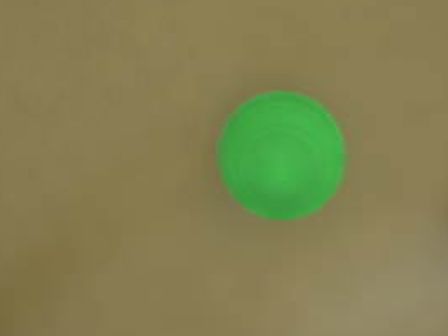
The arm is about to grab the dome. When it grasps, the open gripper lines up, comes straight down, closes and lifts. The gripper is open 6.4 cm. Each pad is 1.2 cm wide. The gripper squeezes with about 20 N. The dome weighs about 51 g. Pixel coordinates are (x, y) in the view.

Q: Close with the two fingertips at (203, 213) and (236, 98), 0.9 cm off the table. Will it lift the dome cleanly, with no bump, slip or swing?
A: No.
